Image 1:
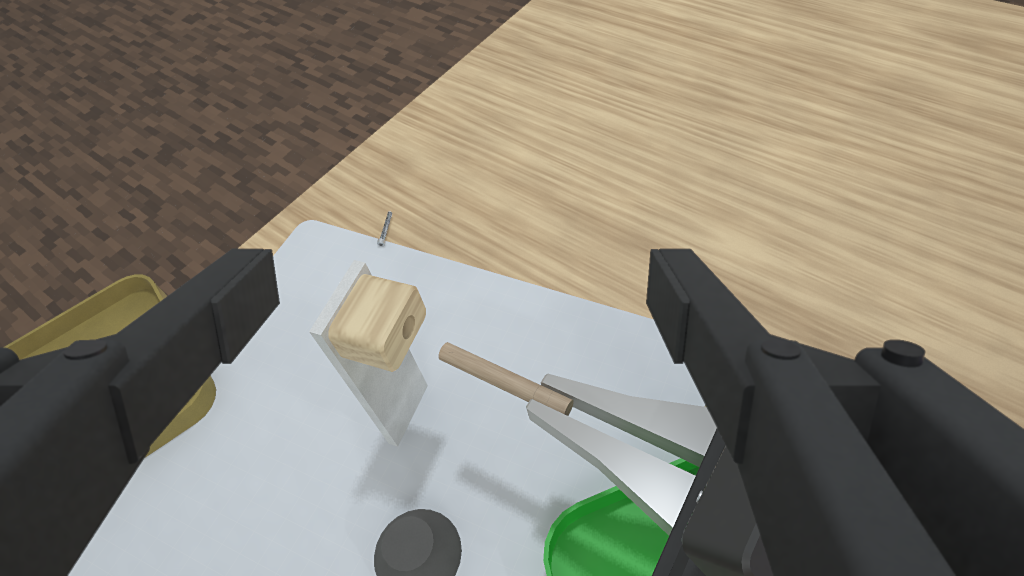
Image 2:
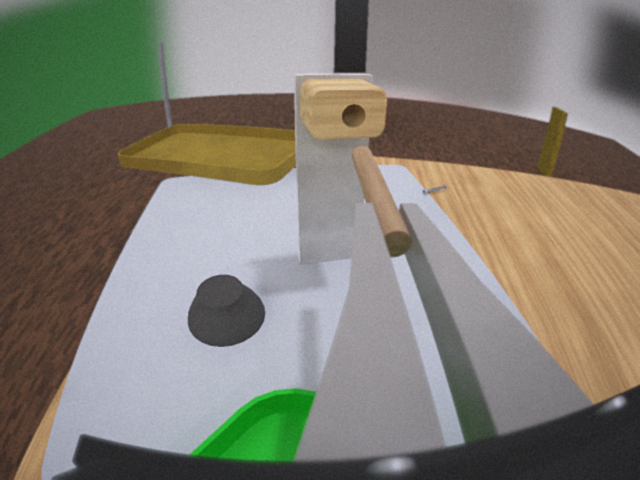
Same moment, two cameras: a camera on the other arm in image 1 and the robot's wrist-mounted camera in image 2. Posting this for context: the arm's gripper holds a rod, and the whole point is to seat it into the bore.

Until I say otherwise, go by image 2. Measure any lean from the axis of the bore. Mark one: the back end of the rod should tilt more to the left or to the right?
right
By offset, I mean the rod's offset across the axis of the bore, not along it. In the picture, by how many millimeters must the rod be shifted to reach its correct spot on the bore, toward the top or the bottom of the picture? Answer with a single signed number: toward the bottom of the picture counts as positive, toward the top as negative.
-15.3 mm
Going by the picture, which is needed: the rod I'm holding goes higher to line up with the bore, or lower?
higher
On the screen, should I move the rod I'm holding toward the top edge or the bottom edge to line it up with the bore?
top
